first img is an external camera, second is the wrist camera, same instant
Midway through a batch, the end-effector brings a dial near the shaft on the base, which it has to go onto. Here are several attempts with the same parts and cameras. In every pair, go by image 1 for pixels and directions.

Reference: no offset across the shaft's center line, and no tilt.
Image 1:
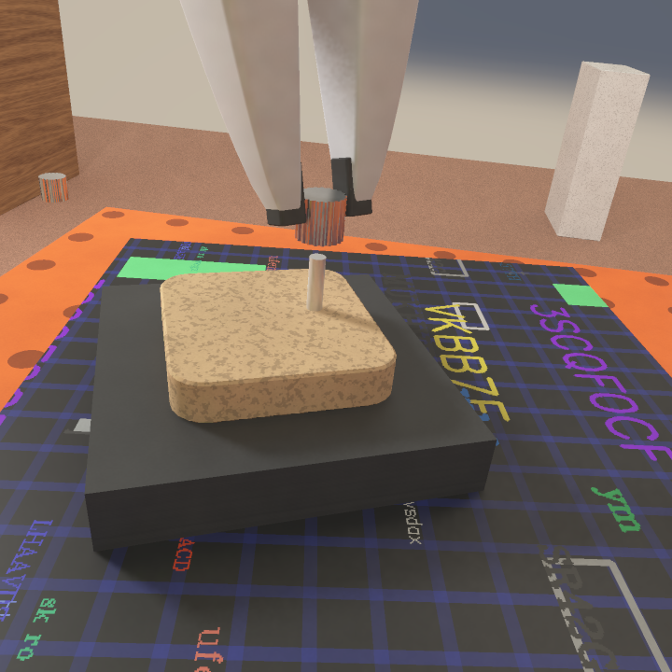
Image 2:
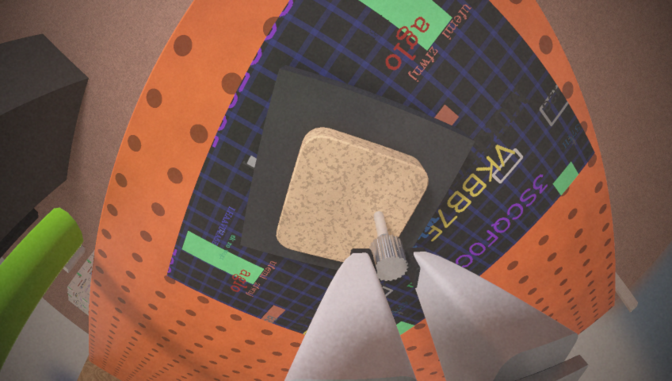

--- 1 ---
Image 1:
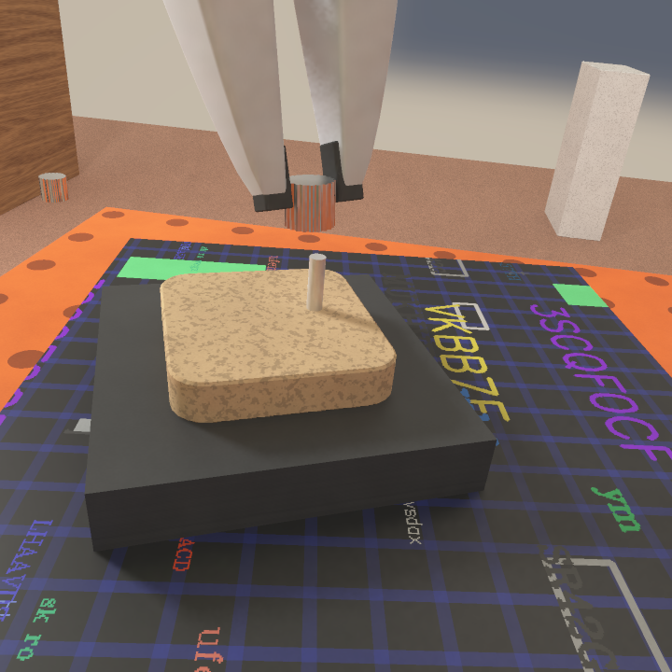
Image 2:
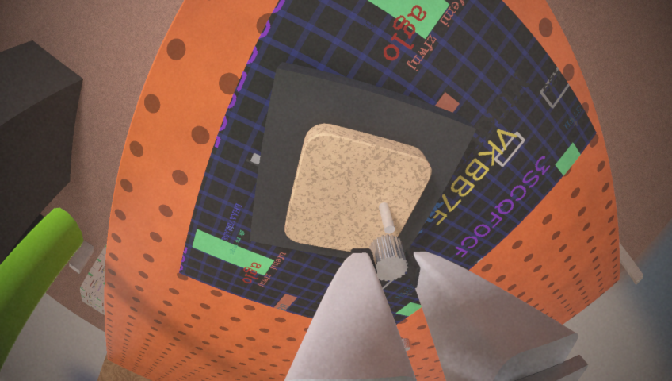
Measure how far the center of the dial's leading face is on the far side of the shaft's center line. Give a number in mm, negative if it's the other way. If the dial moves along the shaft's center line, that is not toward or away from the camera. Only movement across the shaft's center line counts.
-2.5

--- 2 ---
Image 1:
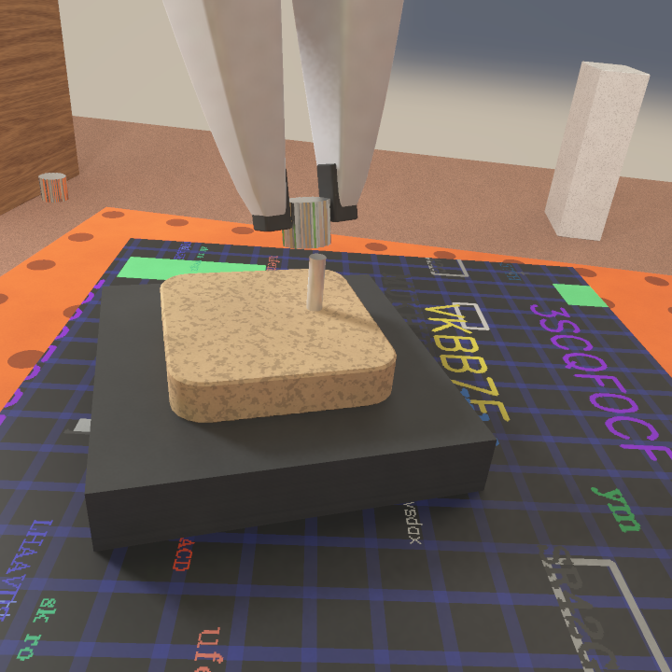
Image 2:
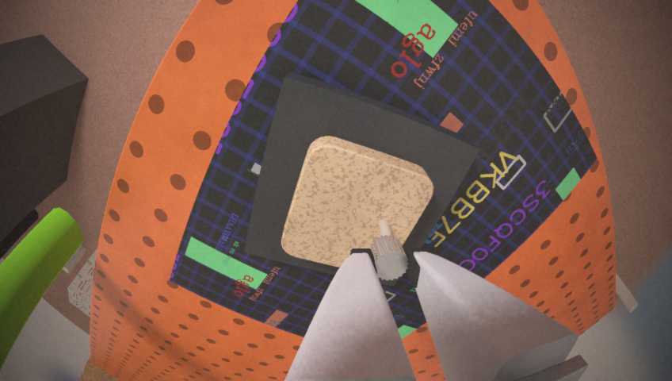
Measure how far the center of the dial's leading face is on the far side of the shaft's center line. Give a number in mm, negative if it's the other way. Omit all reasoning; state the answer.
0.3

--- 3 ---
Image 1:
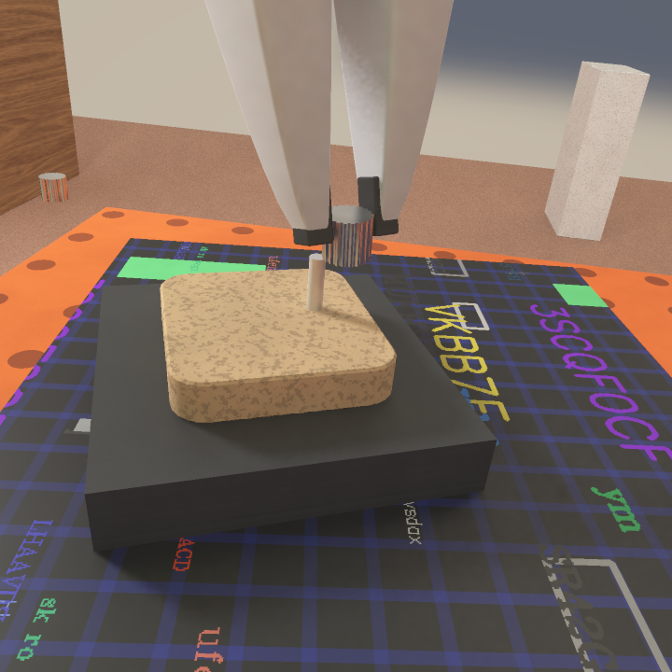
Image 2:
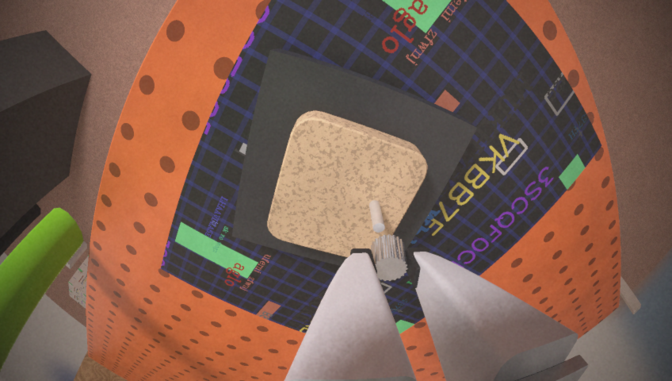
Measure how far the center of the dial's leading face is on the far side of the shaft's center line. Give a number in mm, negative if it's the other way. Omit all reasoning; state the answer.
-5.3
